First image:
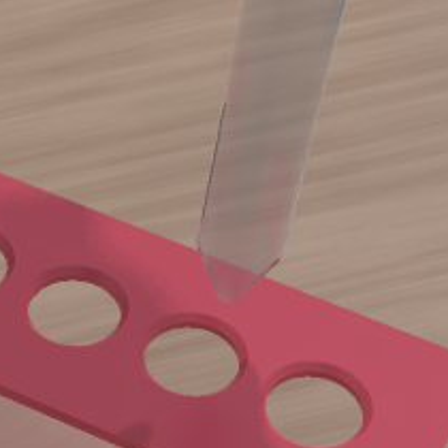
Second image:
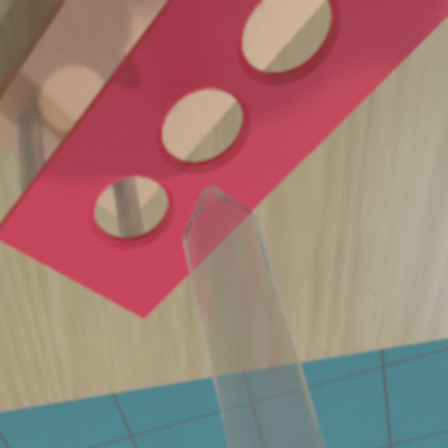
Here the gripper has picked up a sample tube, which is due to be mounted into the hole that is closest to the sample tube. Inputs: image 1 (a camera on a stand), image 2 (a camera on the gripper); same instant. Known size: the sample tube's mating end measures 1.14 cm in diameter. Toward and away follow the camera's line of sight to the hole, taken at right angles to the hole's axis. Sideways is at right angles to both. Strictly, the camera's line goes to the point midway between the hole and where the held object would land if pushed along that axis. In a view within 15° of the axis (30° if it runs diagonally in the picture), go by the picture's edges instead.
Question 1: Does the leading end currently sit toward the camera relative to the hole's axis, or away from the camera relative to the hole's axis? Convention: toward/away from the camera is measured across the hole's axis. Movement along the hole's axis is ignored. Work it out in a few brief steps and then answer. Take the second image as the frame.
The second image: leading end at (210, 193), hole at (203, 132)
The first image: leading end at (228, 295), hole at (192, 353)
Let g be the gap along the axis, d the offset away from the second image's camera, and s the offset to the right in the second image
s ≈ -1.3 mm
In the second image it looks 9.0 mm out along the axis: 0.54 g + 0.84 d + 0.01 s = 9.0
In the first image it looks 3.4 mm across the axis (right is positive): 0.78 d - 0.62 s = 3.4
Solving: g = 11.5 mm, d = 3.3 mm
=> away
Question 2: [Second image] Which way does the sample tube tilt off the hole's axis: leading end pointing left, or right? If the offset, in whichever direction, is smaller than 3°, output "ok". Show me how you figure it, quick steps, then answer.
Leading end at (210, 193)
30 mm back along its center line: (244, 325)
If it were straight, that would be at (241, 320)
The difference has a component of 1.0 px right
At about 7.47 px/mm, that's 1.0 / 7.47 = 0.1 mm
Its back end leans asin(0.1 / 30) = 0° that way
=> ok
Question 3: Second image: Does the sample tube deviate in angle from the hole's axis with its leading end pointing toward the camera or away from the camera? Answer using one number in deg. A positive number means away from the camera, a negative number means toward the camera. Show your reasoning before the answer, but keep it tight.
If it were straight, the sample tube would be seen about 36° from end-on
It's seen about 38° from end-on
Its back end leans 38 - 36 = 2° away from the camera, so its leading end points toward the camera
=> -2
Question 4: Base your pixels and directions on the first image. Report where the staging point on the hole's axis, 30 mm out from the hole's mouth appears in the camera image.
(218, 200)
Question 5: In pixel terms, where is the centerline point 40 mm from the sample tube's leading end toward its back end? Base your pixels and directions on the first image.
(279, 63)
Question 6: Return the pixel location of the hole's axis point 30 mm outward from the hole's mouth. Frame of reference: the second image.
(233, 247)
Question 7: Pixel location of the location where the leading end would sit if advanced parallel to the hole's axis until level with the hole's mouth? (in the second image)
(199, 152)
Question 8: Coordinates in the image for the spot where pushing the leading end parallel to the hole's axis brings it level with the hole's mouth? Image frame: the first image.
(218, 352)
